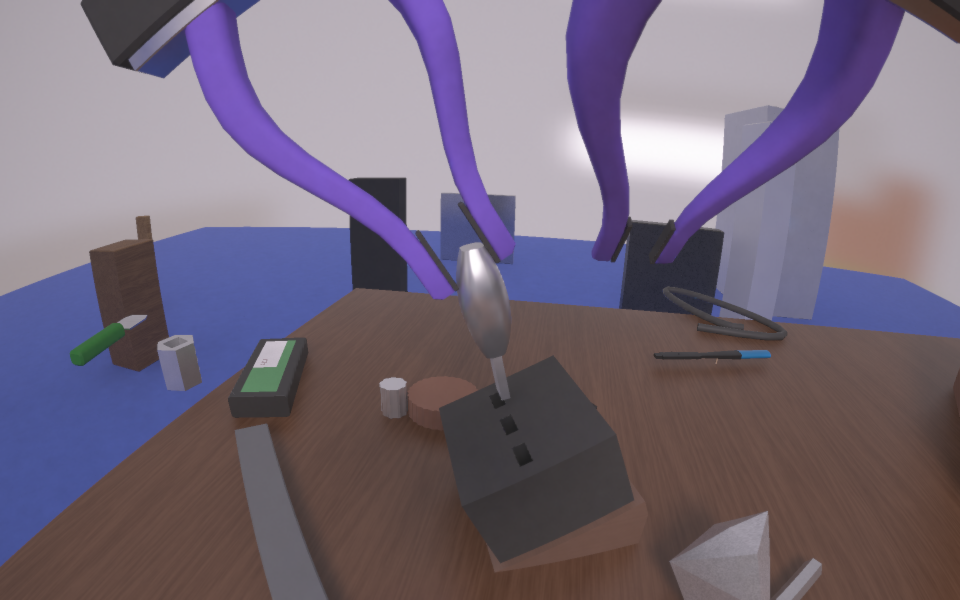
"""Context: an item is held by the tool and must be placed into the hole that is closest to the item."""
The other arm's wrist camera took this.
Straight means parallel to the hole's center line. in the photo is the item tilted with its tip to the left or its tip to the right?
left
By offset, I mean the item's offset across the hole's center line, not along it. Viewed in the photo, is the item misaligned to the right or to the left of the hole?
Right
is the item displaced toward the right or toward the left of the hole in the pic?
toward the right
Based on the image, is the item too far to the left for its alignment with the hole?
No
